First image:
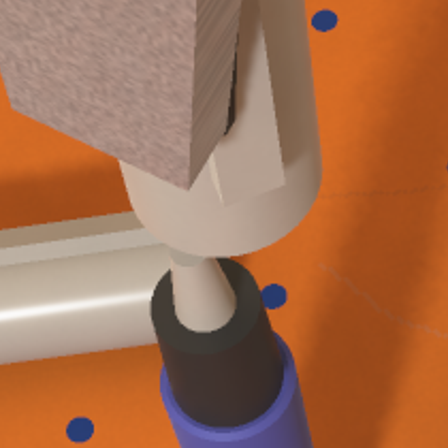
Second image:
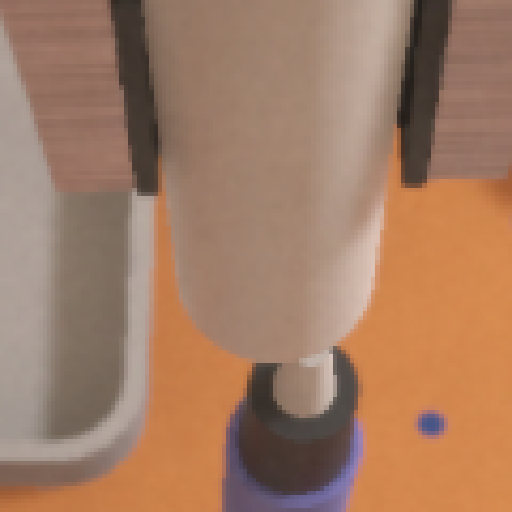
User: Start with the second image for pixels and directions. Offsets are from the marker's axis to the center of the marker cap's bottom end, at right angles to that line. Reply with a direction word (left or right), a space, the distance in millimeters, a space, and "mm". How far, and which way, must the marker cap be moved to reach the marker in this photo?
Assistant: right 3.6 mm
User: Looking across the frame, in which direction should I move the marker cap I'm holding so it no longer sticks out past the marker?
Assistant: To the right.
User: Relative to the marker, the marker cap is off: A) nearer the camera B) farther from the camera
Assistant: B
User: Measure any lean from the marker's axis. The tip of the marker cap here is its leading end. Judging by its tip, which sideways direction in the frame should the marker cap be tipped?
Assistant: Left
